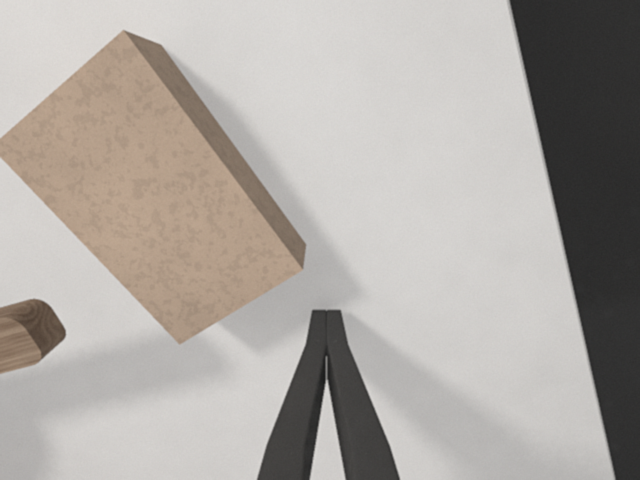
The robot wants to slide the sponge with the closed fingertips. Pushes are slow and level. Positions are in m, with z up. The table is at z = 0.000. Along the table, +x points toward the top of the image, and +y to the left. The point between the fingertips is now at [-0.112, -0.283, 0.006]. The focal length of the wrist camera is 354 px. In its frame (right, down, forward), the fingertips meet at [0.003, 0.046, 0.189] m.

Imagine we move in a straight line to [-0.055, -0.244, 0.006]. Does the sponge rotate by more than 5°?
Yes.
